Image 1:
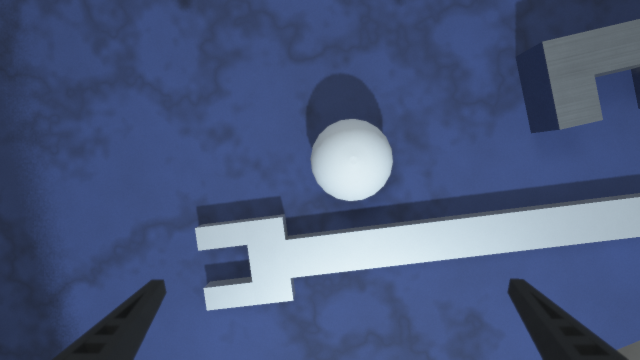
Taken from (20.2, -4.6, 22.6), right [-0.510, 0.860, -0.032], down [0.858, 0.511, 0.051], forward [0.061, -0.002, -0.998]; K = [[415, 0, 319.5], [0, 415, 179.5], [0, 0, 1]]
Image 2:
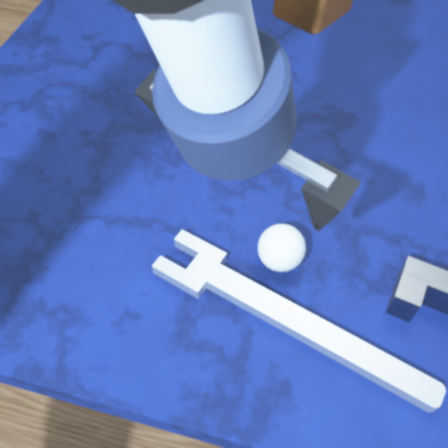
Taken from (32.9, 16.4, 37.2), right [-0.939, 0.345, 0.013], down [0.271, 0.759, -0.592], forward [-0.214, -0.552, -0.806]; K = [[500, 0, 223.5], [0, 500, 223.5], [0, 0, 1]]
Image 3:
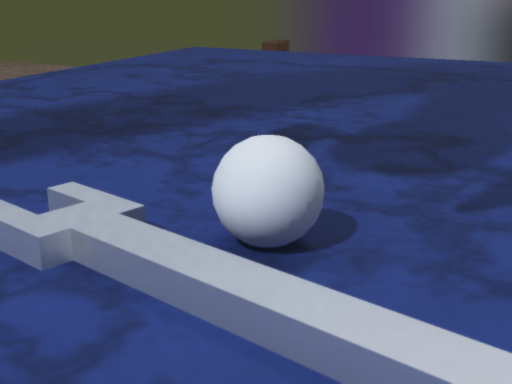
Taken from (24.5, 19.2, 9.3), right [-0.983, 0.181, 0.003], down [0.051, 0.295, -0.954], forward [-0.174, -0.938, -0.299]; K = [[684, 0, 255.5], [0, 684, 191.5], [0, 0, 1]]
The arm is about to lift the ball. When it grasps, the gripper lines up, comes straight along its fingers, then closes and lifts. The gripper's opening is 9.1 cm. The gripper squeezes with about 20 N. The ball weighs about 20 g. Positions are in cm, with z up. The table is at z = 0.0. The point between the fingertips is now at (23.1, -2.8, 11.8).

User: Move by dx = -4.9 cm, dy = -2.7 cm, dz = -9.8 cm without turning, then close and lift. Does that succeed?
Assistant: No.

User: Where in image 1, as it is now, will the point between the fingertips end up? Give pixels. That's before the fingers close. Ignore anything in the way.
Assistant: (338, 114)
